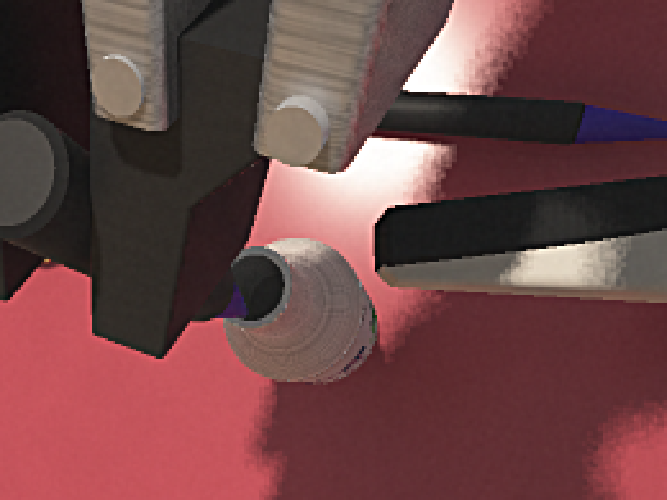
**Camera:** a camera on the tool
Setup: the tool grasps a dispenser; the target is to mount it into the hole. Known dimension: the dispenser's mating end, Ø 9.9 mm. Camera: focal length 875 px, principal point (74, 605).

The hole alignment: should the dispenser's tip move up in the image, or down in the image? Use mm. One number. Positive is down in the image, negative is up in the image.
-4.5

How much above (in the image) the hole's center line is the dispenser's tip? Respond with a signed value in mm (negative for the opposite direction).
-4.5

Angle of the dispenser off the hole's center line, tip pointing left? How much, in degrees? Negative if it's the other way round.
-1

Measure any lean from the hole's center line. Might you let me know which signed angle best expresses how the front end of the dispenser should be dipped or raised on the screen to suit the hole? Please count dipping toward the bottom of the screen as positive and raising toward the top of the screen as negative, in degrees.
-2°
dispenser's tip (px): (243, 311)
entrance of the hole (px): (252, 287)
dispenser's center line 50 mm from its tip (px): (174, 270)
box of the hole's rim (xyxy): [221, 254, 284, 320]
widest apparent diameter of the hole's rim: 68 px
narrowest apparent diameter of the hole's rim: 61 px
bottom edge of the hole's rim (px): (251, 320)
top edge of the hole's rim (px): (254, 254)
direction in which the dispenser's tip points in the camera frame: [0.38, -0.18, 0.91]
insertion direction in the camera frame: [0.36, -0.22, 0.91]
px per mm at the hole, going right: 5.1

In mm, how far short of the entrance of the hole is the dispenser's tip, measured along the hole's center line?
Hard to tell when looking along the axis: about 0 to 5 mm. A look from the side would settle it.
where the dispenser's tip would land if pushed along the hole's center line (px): (243, 311)
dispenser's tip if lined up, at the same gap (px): (252, 287)
